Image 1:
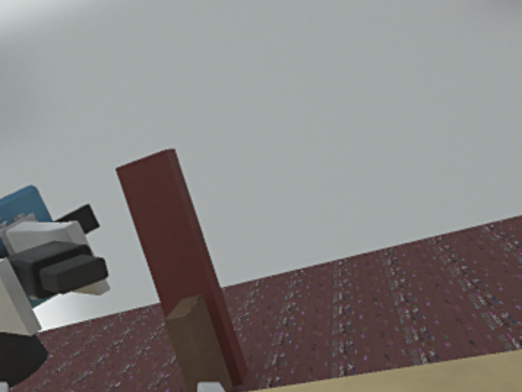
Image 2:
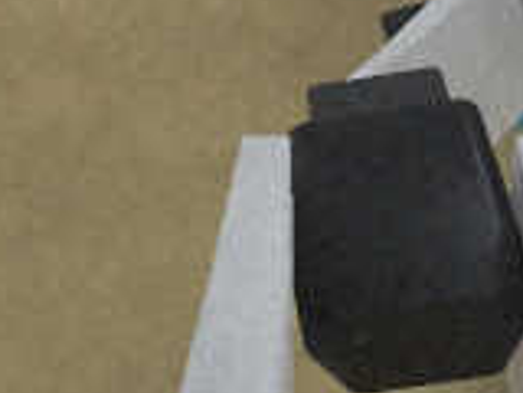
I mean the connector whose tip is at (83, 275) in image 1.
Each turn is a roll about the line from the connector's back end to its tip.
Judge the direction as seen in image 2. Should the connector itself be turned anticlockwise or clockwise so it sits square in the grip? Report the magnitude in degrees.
clockwise, 9°
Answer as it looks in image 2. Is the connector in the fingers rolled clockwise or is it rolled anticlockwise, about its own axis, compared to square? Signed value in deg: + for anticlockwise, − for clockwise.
9
